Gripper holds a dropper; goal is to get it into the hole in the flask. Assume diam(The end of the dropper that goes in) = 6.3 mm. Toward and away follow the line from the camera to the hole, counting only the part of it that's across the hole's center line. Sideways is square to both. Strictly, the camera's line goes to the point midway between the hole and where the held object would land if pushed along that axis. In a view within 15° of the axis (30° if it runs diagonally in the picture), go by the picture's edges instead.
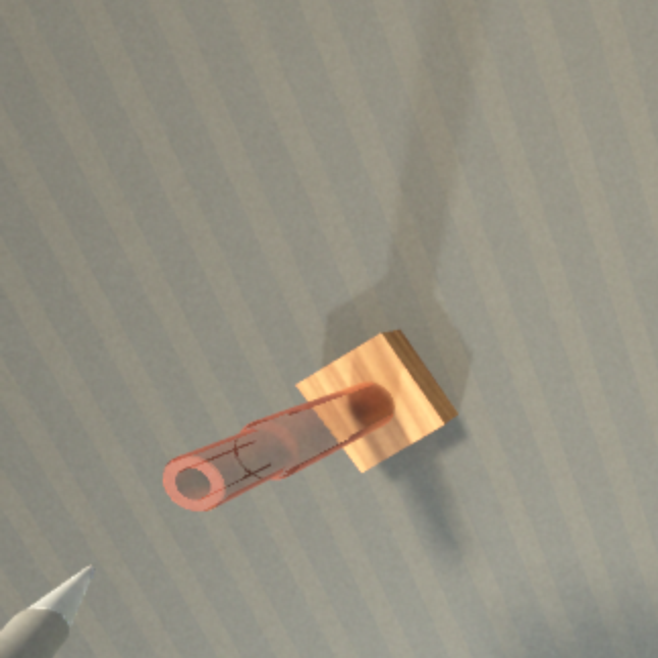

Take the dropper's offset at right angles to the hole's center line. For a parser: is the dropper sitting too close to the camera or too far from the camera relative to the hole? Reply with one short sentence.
It is too far from the camera.
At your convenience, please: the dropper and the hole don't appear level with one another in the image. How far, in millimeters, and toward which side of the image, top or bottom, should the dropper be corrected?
Toward the top, 6.0 mm
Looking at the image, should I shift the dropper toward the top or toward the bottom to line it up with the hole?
Shift it toward the top of the image.
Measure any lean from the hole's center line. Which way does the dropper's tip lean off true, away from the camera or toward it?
Away
